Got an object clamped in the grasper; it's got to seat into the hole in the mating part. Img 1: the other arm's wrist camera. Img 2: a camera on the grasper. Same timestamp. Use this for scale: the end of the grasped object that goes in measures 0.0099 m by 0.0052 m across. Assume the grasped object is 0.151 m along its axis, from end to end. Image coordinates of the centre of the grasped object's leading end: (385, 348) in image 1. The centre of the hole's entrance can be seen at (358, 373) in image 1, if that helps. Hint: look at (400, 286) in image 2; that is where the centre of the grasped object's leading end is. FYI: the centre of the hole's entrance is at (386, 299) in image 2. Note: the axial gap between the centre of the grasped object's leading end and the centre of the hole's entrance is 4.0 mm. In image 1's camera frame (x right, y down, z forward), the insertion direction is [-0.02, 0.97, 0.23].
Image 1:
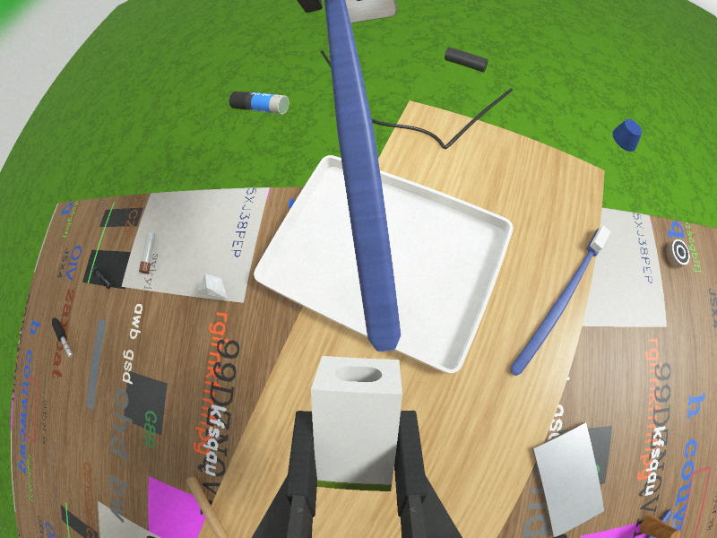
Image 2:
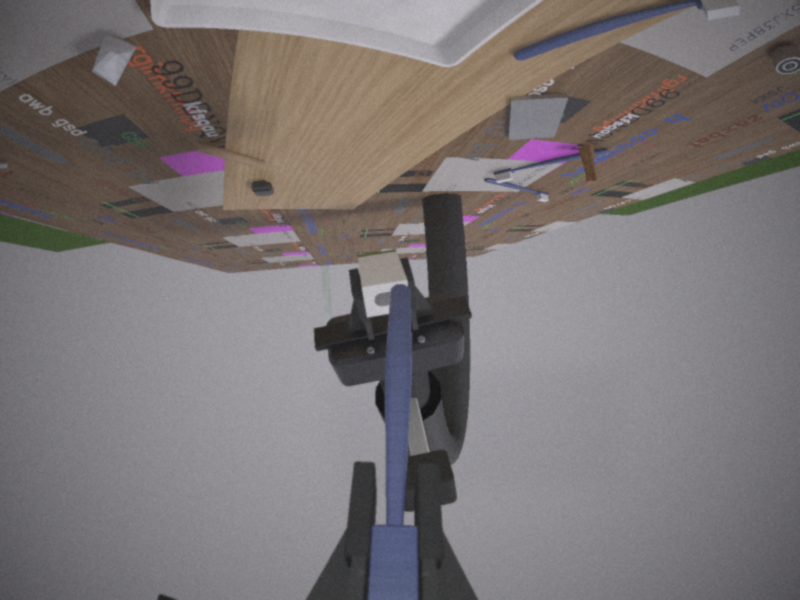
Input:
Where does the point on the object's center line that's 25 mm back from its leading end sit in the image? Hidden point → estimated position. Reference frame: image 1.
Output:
(375, 267)
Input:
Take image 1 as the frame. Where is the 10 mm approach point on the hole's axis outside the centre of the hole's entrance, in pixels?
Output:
(359, 342)
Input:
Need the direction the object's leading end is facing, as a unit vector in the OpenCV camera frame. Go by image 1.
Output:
[0.14, 0.97, 0.19]
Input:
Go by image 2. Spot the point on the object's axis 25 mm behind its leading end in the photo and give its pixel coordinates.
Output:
(399, 313)
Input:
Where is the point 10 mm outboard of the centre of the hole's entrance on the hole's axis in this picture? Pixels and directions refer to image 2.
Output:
(389, 309)
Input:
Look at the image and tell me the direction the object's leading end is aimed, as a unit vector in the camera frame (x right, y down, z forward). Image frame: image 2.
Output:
[0.01, -0.52, 0.86]
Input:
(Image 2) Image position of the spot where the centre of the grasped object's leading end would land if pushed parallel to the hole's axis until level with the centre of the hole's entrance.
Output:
(399, 282)
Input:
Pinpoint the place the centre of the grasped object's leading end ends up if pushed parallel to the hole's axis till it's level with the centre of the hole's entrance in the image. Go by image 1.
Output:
(385, 360)
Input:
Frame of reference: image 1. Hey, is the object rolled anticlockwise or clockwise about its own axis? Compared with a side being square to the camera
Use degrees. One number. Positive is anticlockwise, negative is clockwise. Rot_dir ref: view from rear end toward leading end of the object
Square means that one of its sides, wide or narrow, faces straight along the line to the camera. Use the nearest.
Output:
-9
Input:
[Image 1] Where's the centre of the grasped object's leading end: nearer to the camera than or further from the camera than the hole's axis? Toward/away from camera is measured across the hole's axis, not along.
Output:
Further
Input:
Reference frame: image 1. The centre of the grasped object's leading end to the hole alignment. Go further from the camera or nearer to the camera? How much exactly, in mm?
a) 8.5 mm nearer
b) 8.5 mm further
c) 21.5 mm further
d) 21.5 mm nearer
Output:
a
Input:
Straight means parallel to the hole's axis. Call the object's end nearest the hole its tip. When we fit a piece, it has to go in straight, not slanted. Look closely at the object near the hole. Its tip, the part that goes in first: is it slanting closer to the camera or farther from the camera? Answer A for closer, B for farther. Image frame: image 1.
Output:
A
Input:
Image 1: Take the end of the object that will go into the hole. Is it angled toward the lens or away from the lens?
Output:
Toward the lens
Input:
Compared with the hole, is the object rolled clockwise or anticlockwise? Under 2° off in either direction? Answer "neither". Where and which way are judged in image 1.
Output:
Clockwise
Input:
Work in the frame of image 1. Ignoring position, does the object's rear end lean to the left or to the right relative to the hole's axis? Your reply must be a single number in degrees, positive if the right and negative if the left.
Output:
-10
